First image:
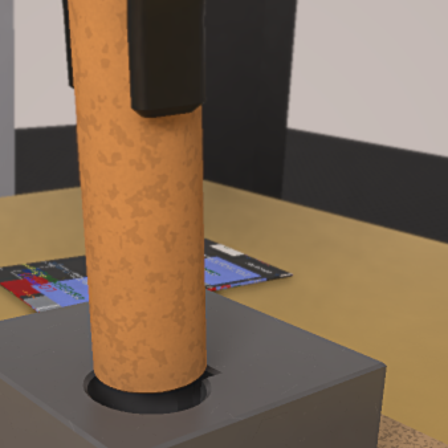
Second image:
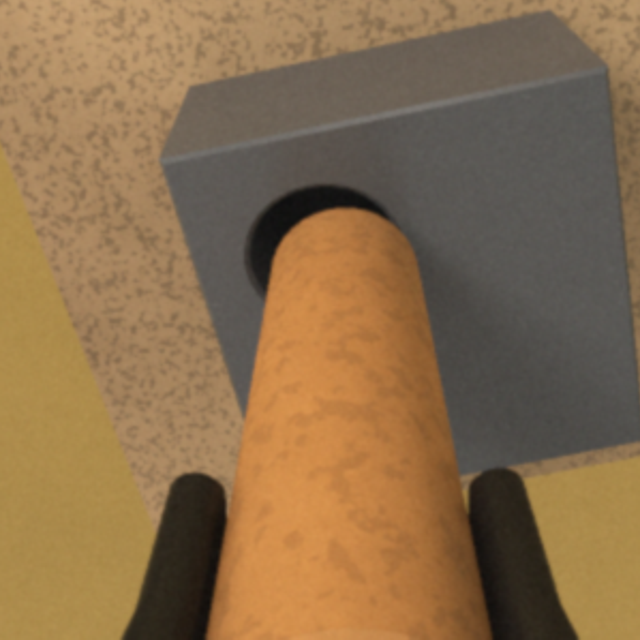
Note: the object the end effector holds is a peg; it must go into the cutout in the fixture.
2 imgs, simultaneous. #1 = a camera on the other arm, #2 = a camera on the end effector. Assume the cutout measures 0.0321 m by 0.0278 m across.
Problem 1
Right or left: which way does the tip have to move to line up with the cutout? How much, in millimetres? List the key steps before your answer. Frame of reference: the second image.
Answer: Tip at (345, 275), cutout at (324, 256)
Gap along the axis ≈ 2.7 mm
Pushed straight in, it lands at (344, 267)
Its miss has a component of 19.1 px right
Scale that way ≈ 5.41 px/mm
Offset = 19.1 / 5.41 = 3.5 mm
=> left, 3.5 mm
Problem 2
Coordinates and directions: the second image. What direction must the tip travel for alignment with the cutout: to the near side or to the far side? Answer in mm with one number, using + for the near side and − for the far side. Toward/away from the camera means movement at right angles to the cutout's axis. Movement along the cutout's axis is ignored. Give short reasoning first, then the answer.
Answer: The second image: tip at (345, 275), cutout at (324, 256)
The first image: tip at (150, 366), cutout at (147, 384)
Let g be the gap along the axis, d the offset away from the second image's camera, and s the offset to the right in the second image
s ≈ 3.5 mm
In the second image it looks 3.5 mm out along the axis: 0.51 g + 0.86 d - 0.02 s = 3.5
In the first image it looks 4.3 mm out along the axis: 0.91 g + 0.2 d + 0.37 s = 4.3
Solving: g = 2.7 mm, d = 2.5 mm
=> 2.5
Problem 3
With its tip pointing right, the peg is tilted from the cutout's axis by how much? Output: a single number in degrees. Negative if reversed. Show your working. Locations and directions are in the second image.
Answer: Tip at (345, 275)
50 mm back along its center line: (346, 452)
If it were straight, that would be at (357, 484)
The difference has a component of 9.4 px left
At about 7.87 px/mm, that's 9.4 / 7.87 = 1.2 mm
Its rear end leans asin(1.2 / 50) = 1° that way, so its tip points right
=> 1
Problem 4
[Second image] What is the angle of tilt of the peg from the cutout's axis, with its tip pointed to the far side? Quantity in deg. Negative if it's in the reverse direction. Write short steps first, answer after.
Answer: If it were straight, the peg would be seen about 32° from end-on
It's seen about 26° from end-on
Its rear end leans 32 - 26 = 6° to the near side, so its tip points to the far side
=> 6
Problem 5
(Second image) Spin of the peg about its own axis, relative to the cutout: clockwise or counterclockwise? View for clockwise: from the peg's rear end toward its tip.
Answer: counterclockwise
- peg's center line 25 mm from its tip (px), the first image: (145, 268)
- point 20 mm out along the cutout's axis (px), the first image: (150, 303)
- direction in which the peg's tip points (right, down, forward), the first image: [0.03, 0.94, 0.33]
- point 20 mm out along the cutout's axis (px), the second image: (326, 320)
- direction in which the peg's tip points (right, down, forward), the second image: [-0.01, -0.28, 0.96]
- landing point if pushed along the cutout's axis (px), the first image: (149, 376)
